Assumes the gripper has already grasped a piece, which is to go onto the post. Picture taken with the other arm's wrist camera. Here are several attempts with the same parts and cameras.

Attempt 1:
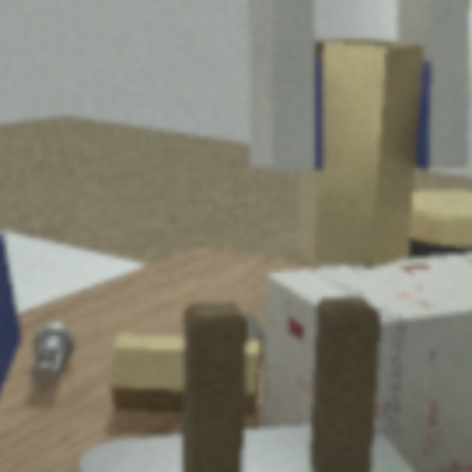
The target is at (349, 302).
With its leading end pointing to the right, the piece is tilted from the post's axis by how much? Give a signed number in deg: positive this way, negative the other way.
0

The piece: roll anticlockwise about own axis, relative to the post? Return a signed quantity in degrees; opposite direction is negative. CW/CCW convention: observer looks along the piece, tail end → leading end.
0

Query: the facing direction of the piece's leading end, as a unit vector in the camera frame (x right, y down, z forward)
[-0.05, 0.96, 0.27]

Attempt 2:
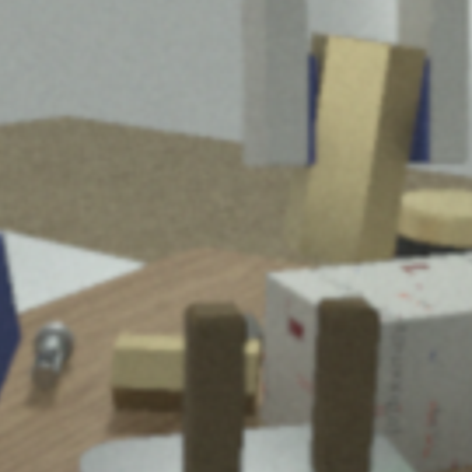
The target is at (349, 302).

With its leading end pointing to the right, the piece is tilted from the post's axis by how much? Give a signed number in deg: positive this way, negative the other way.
-5

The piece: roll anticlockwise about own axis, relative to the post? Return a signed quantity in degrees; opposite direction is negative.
0

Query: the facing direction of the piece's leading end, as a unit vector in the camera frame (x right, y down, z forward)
[-0.14, 0.96, 0.23]

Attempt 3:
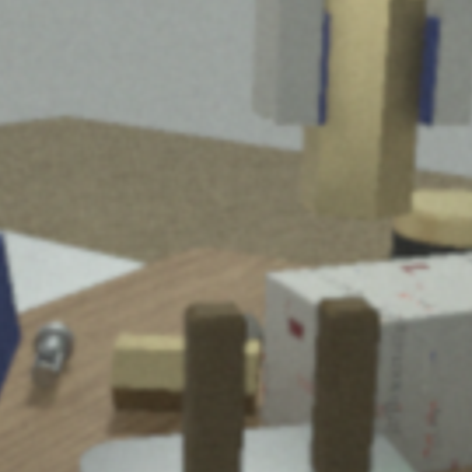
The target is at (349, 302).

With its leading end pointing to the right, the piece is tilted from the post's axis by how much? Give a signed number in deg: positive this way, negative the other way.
0

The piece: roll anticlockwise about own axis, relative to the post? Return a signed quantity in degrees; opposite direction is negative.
0

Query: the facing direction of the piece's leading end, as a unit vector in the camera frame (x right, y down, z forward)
[-0.05, 0.96, 0.27]

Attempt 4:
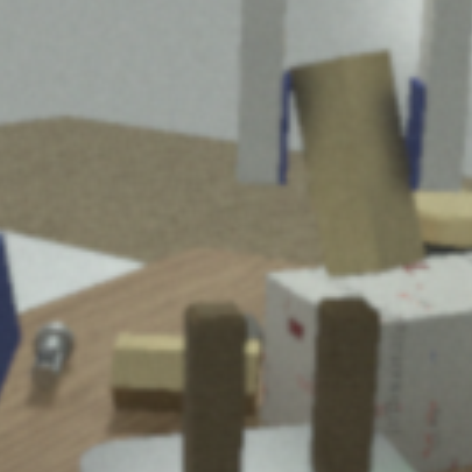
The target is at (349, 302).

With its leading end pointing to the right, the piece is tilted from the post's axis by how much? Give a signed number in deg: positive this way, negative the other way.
14

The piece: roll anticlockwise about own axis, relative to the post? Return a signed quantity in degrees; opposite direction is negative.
-13

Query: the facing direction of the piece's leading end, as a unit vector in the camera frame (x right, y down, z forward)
[0.18, 0.97, 0.14]

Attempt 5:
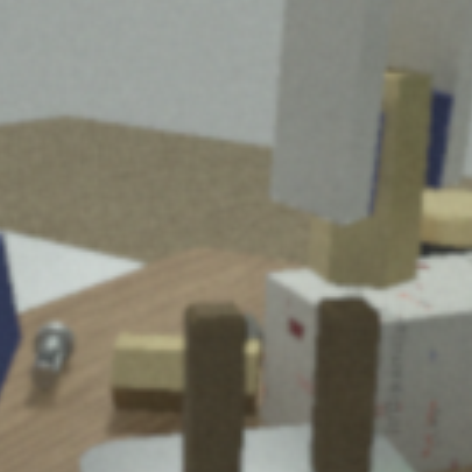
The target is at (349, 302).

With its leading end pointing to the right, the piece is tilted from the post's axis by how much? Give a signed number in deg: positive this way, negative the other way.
0

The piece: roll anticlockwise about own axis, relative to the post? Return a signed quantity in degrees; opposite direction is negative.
3

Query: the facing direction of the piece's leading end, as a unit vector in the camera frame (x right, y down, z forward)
[-0.05, 0.96, 0.27]

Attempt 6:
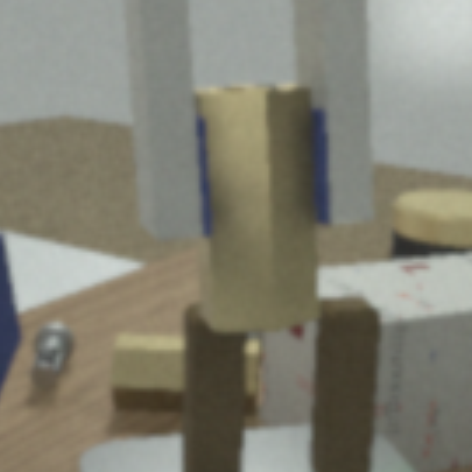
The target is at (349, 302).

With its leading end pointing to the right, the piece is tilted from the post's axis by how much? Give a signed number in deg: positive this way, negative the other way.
5

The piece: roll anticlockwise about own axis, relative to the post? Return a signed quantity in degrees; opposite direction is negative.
1

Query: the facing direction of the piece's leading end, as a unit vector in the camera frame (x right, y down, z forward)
[0.04, 0.98, 0.20]

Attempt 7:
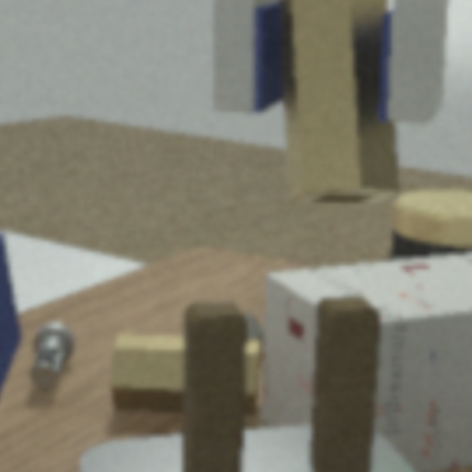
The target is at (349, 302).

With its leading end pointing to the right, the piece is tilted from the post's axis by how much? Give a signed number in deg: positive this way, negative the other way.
7

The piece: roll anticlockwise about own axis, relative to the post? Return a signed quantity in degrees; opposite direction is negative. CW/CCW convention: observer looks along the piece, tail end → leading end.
-2

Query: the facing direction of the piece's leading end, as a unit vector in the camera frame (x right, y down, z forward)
[0.06, 0.99, -0.08]

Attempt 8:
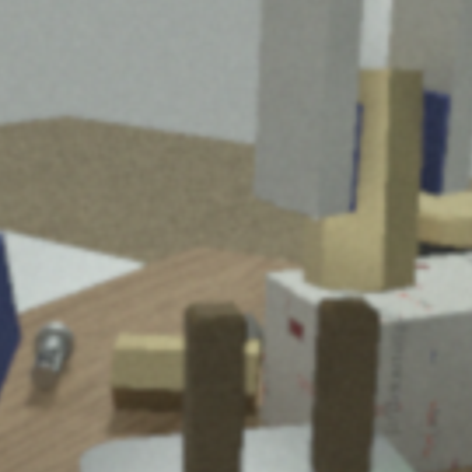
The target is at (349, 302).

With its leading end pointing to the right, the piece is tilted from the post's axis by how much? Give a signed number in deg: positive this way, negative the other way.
2

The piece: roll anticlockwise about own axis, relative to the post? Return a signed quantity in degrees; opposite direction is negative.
3

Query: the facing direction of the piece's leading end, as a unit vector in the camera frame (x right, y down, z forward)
[-0.02, 0.99, 0.13]
